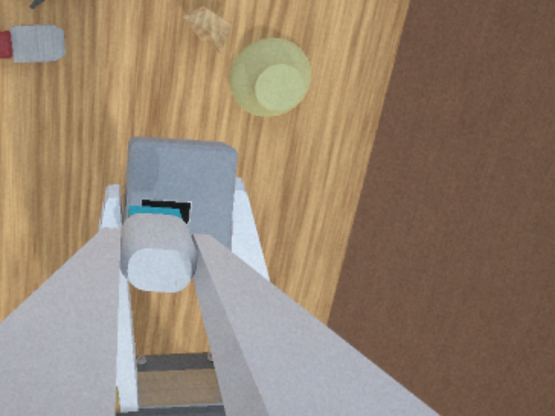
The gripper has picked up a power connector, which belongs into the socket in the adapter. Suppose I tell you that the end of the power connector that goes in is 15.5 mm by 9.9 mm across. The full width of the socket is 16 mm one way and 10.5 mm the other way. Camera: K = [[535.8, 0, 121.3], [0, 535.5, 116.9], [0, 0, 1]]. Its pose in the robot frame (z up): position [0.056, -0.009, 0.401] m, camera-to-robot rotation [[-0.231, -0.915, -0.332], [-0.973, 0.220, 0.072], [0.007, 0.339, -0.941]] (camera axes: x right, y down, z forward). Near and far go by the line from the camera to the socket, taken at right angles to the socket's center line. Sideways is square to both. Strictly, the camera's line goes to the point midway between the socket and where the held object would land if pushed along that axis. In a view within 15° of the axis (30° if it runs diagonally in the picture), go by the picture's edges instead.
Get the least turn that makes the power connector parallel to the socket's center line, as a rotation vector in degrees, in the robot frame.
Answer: [3, 2, -1]
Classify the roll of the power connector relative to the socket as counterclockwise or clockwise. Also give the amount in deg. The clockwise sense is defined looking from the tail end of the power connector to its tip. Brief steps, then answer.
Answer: Across its tip, its midline runs from (128, 220) to (177, 224)
Matched to the socket, that would run from (128, 220) to (177, 224)
So it's rolled about 0°
Final answer: 0°
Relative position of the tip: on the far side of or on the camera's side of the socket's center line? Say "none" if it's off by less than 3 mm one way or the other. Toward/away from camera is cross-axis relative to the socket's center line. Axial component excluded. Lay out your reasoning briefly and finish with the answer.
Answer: Tip at (152, 222), socket at (165, 216)
Gap along the axis ≈ 8.3 mm
Pushed straight in, it lands at (150, 215)
Its miss has a component of 6.6 px towards the camera
Scale that way ≈ 2.98 px/mm
Offset = 6.6 / 2.98 = 2.2 mm
Final answer: none
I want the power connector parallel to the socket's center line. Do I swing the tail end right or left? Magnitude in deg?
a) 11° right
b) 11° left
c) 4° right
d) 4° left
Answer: c
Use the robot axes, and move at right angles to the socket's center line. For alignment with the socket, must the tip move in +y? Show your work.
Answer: Move right ≈ 4.4 mm, along [0.12, -0.99, -0.12]
Move away from the camera ≈ 2.2 mm, along [-0.96, -0.14, 0.24]
y: 4.4 × -0.99 + 2.2 × -0.14 = -4.7 mm
Final answer: no
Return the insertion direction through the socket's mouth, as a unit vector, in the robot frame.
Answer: [-0.25, 0.09, -0.96]
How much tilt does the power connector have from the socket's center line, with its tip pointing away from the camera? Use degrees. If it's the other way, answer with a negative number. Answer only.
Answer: -2
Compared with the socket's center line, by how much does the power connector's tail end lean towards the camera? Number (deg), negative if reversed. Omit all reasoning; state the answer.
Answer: -2
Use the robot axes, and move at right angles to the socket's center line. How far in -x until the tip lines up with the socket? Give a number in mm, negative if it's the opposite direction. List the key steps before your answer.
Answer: Move right ≈ 4.4 mm, along [0.12, -0.99, -0.12]
Move away from the camera ≈ 2.2 mm, along [-0.96, -0.14, 0.24]
x: 4.4 × 0.12 + 2.2 × -0.96 = -1.6 mm
Final answer: 1.6
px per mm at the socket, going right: 3.0
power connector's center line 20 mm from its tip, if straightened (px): (159, 242)
